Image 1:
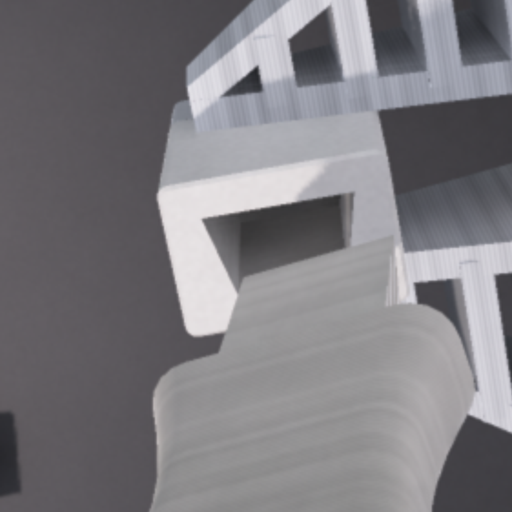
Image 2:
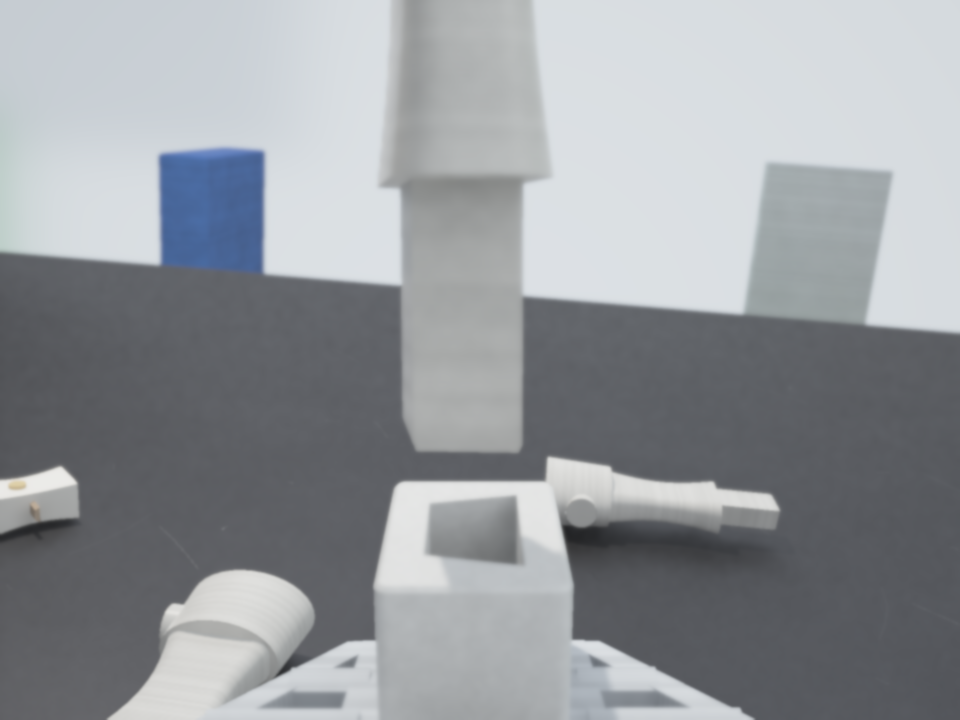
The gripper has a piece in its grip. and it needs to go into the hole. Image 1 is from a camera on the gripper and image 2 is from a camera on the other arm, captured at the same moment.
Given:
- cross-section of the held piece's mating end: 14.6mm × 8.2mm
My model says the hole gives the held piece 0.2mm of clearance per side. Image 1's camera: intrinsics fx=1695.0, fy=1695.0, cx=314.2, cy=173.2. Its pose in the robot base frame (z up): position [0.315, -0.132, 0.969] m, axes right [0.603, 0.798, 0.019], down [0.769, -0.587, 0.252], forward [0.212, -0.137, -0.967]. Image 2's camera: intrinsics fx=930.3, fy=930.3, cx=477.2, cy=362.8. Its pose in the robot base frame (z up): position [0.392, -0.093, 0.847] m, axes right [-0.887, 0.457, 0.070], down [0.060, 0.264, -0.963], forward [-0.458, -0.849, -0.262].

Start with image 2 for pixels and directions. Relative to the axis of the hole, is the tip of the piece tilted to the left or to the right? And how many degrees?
0°
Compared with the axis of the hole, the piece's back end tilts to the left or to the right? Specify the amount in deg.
0°
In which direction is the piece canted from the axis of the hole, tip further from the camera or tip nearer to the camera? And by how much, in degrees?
nearer, 7°
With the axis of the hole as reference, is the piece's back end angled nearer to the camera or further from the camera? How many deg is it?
further, 7°
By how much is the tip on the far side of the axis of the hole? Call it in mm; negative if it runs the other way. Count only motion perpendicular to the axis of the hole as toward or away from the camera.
-4
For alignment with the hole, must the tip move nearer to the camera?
no
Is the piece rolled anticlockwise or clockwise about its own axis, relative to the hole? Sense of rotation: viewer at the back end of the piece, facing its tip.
anticlockwise
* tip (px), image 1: (332, 293)
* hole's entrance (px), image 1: (285, 245)
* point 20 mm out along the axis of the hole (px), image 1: (287, 328)
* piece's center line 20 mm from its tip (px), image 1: (313, 392)
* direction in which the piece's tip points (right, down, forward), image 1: [0.09, -0.34, 0.94]
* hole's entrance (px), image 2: (473, 527)
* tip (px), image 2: (456, 434)
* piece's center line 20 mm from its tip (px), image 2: (455, 195)
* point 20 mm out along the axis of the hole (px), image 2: (473, 314)
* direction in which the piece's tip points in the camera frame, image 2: [0.00, 0.99, 0.14]
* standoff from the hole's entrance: 10 mm
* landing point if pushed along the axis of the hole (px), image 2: (457, 547)
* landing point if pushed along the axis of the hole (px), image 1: (328, 252)
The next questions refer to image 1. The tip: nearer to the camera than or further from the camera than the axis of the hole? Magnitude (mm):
further, 1 mm
